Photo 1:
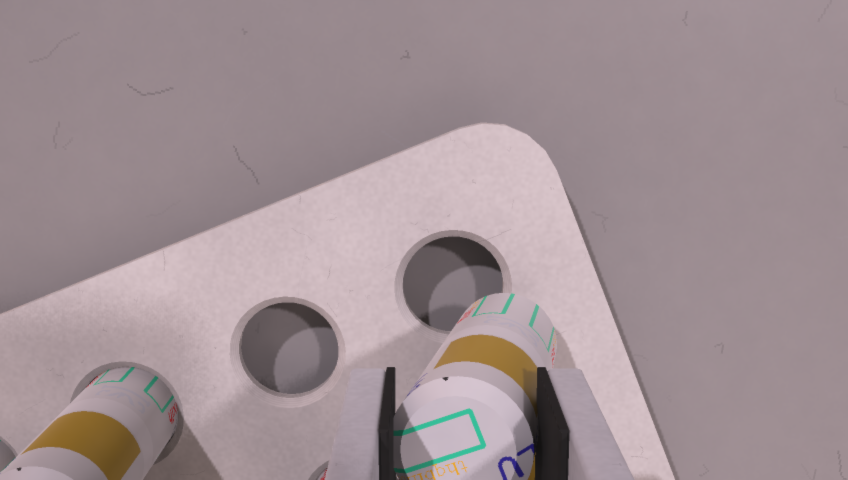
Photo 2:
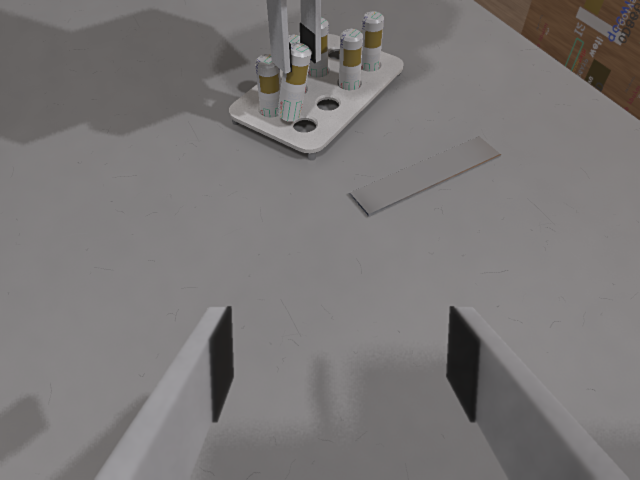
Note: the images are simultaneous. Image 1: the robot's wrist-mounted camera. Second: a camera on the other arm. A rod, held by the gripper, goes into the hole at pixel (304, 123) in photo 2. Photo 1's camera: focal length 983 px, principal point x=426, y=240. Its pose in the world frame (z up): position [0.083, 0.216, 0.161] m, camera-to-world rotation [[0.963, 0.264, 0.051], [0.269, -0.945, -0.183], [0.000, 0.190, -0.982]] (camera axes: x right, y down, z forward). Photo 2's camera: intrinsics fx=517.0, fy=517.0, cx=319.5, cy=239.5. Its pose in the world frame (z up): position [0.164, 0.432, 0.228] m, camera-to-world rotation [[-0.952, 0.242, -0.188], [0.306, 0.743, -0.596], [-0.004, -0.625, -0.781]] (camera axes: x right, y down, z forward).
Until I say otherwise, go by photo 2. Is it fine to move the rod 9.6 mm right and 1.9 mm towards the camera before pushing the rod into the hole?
Not yet. Tilt the rod's tail end 10.4° left and 2.9° towards the camera, pivoting on its tip. Then make that move, and guide it straight in.
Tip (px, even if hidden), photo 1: x=506, y=340
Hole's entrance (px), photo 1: x=453, y=287
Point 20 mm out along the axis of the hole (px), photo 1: x=457, y=326
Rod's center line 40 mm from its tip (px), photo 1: x=465, y=436
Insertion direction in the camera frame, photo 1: [0.00, -0.19, 0.98]
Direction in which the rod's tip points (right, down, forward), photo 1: [0.18, -0.14, 0.97]
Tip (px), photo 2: x=288, y=116
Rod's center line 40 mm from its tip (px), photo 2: x=297, y=55
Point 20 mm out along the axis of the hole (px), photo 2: x=303, y=96
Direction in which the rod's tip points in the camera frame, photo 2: [-0.17, 0.66, 0.73]
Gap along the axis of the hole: 4.8 mm
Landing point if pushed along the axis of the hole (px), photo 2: x=289, y=122
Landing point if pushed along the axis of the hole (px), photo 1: x=503, y=331
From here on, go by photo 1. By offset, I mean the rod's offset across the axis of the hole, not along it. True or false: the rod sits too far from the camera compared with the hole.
True
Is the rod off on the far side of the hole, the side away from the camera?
Yes
